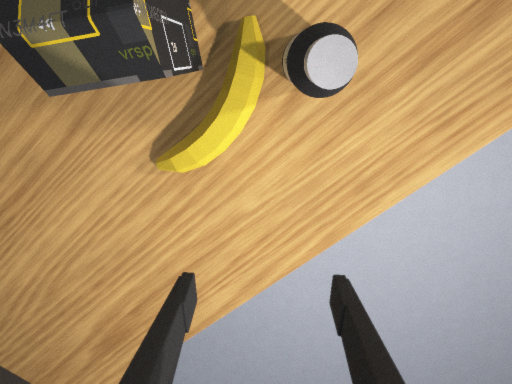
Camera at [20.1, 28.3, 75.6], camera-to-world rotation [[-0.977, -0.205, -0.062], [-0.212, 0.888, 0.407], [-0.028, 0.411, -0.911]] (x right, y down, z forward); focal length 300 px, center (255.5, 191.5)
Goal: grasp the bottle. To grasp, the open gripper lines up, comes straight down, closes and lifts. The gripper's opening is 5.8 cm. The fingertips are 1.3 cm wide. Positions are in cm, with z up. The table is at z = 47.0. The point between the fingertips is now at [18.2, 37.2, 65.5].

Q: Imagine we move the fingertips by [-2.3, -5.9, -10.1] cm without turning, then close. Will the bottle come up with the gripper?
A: No
